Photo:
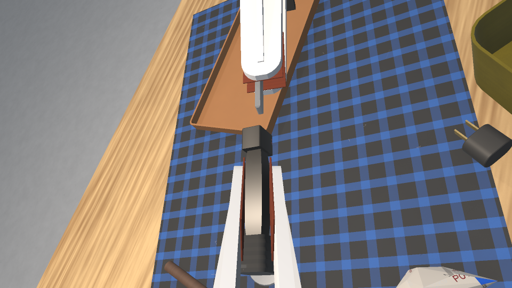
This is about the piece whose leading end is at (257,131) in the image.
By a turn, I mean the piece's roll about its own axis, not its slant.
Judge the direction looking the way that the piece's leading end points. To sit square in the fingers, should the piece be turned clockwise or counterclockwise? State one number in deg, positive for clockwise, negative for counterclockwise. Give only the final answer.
26
